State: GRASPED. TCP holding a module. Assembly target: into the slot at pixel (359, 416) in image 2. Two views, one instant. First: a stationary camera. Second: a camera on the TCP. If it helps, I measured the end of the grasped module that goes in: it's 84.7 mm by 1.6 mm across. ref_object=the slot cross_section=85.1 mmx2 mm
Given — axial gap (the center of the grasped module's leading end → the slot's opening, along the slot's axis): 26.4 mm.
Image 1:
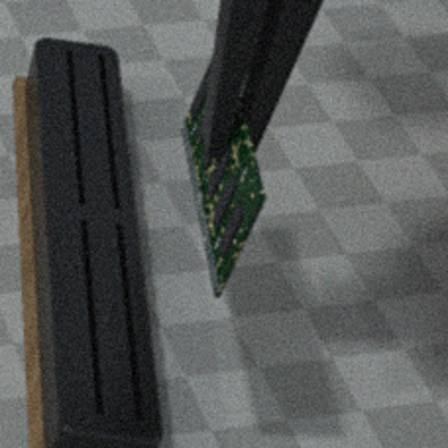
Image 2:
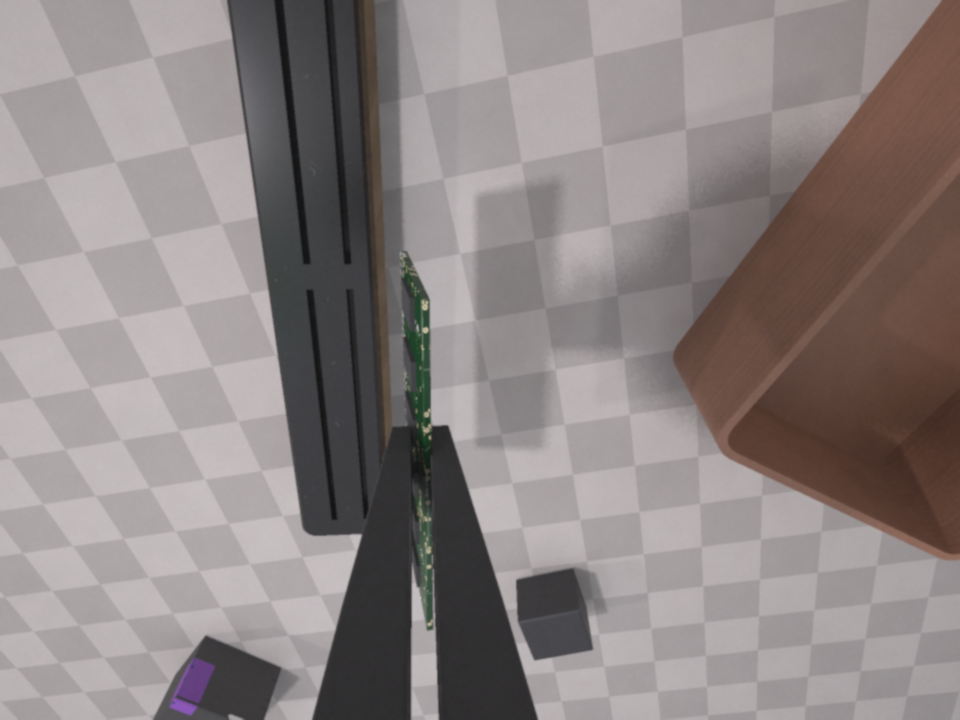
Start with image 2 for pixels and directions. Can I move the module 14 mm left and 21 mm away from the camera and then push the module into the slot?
Not yet. Tilt the module's rear end 7° left and 4° away from the camera, pivoting on its leading end. Then make that move, and guide it straight in.
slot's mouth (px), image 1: (128, 316)
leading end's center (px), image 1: (198, 209)
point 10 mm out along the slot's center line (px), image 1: (136, 289)
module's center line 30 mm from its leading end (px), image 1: (237, 122)
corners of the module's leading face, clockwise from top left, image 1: (181, 132), (186, 133), (218, 294), (212, 292)
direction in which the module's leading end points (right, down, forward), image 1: [-0.29, 0.79, 0.54]
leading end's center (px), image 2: (408, 410)
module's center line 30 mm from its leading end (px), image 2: (425, 478)
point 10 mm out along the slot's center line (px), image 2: (356, 435)
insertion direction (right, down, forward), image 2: [-0.09, -0.48, 0.87]
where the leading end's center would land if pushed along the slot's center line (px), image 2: (408, 361)
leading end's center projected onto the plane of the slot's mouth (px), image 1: (177, 280)
